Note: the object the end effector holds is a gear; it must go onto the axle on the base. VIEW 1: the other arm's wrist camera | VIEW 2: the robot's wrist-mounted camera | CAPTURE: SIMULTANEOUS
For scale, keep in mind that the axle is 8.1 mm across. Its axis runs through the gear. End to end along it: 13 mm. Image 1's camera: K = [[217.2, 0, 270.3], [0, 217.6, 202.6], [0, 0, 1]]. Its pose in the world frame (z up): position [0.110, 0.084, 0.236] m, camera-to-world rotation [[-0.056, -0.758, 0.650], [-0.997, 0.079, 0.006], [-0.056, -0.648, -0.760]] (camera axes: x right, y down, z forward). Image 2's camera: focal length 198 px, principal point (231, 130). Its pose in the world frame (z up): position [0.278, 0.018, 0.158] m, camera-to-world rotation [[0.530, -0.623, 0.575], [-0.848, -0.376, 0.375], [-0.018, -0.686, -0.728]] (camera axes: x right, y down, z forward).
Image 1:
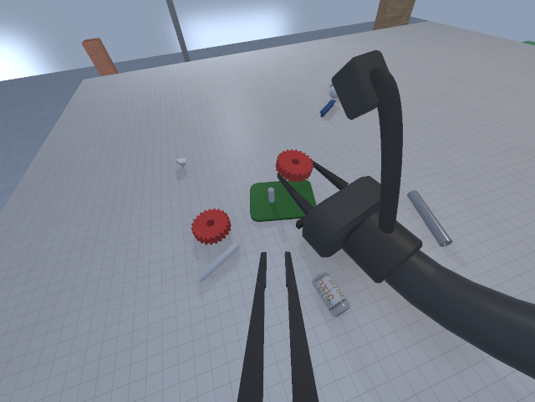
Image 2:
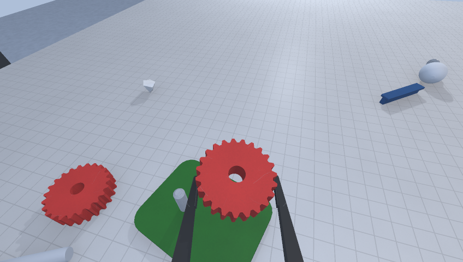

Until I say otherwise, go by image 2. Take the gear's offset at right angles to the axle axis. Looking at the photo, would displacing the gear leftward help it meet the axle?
Yes
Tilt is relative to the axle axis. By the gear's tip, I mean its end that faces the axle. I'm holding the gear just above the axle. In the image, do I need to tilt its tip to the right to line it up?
Yes
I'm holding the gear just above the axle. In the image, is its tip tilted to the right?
No
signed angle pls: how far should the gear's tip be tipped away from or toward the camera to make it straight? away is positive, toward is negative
-11.4°
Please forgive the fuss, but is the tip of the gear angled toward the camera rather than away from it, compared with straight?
No
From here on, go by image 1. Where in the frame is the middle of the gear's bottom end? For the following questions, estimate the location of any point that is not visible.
(293, 168)
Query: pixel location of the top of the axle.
(270, 188)
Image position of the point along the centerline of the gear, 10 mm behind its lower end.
(294, 163)
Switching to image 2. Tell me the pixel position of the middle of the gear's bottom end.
(234, 181)
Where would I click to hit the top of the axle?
(178, 192)
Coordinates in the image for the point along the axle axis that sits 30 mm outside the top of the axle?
(167, 168)
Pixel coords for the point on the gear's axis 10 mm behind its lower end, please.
(236, 175)
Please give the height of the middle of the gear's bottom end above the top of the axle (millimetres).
12 mm
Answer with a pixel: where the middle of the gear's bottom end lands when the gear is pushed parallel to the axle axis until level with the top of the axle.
(234, 190)
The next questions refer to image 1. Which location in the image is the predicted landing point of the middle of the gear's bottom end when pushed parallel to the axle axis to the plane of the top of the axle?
(293, 175)
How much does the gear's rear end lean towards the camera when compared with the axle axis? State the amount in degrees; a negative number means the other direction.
4.3
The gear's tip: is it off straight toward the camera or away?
Away, by 4.3°.
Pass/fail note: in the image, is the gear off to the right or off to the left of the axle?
Off to the right
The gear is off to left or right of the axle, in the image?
Right
